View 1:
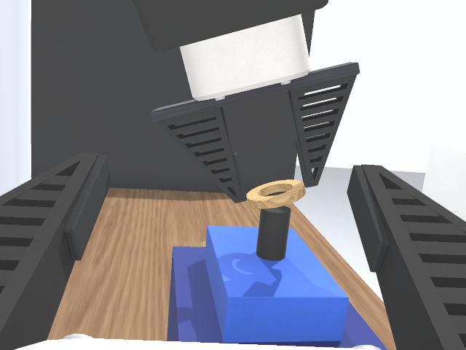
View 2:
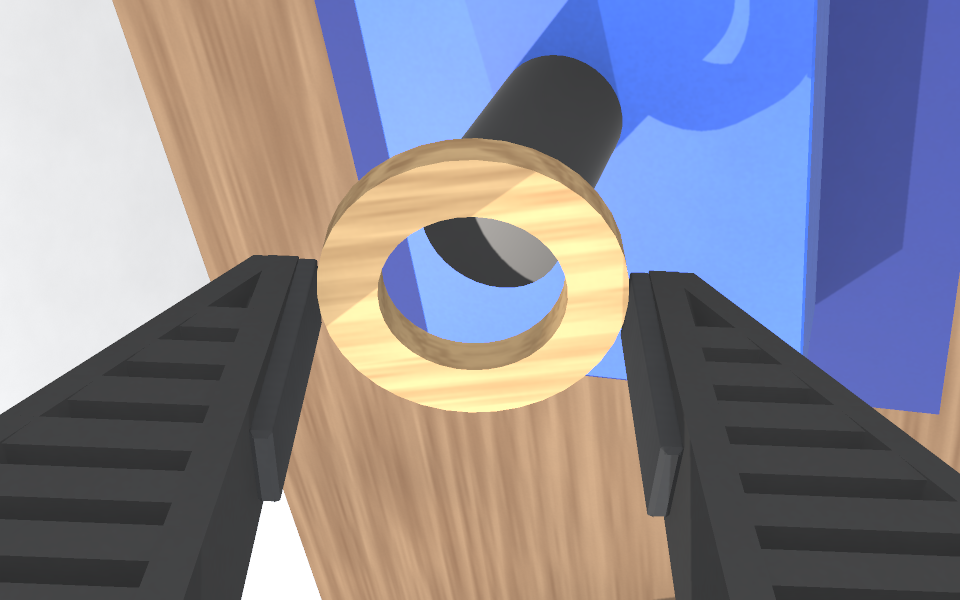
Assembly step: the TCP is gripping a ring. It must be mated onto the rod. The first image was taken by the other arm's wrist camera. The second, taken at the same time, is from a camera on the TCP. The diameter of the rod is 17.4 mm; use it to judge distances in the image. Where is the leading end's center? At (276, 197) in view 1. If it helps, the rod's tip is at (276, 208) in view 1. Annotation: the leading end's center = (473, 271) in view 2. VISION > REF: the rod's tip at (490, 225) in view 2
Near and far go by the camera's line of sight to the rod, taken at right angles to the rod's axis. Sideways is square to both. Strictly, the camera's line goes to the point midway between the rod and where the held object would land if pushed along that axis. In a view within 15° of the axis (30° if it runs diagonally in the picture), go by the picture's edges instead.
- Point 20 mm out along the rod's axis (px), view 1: (279, 174)
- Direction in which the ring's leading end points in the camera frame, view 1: [0.23, 0.94, 0.24]
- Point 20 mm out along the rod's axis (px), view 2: (425, 329)
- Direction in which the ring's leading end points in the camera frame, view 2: [0.02, -0.60, 0.80]
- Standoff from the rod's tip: 5 mm
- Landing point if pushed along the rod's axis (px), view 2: (489, 246)
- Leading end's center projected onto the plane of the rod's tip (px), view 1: (275, 206)
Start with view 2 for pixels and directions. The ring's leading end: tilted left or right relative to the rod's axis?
Left
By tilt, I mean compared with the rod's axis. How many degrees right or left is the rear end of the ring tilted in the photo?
16° right.
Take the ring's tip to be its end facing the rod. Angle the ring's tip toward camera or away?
toward
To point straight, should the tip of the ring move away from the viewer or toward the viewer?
toward
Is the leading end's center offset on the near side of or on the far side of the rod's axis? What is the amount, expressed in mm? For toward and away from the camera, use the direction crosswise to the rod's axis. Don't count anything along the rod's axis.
Far side, 3 mm
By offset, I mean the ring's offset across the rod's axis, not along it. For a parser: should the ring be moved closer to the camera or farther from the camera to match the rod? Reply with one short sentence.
It should be moved closer to the camera.
